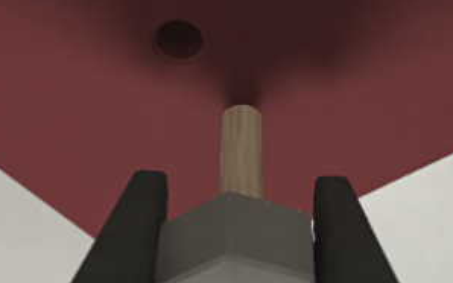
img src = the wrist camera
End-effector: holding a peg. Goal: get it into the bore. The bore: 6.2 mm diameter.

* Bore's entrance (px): (179, 43)
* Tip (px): (242, 119)
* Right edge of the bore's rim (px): (202, 45)
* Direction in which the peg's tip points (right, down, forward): [-0.02, -0.71, 0.70]
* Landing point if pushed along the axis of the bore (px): (242, 105)

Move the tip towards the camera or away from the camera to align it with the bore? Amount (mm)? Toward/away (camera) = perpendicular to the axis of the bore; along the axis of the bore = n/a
Towards, 9.8 mm

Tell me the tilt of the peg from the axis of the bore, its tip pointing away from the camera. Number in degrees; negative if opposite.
-2

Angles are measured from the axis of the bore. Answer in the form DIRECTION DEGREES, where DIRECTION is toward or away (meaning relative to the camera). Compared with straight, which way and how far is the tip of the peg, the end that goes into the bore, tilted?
toward 2
